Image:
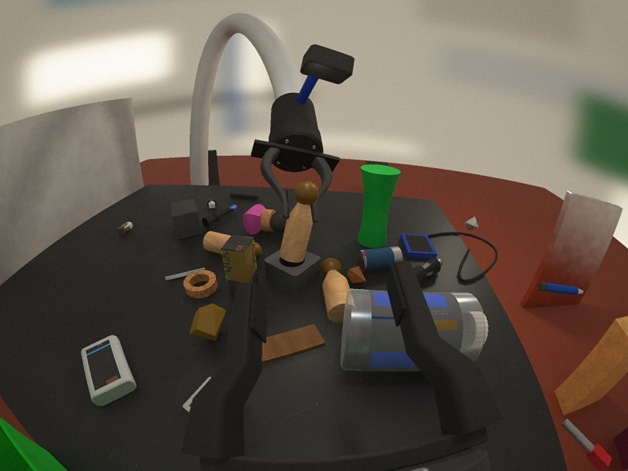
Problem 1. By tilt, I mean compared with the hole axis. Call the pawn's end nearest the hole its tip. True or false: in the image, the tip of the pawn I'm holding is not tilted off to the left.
False

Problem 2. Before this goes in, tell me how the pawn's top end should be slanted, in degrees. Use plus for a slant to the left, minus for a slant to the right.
+13°

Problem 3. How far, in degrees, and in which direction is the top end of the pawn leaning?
13° to the right

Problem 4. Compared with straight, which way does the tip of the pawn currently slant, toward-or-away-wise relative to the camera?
Toward the camera

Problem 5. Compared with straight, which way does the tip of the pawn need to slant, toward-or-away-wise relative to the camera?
Away from the camera

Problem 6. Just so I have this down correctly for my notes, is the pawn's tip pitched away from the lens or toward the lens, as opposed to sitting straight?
Toward
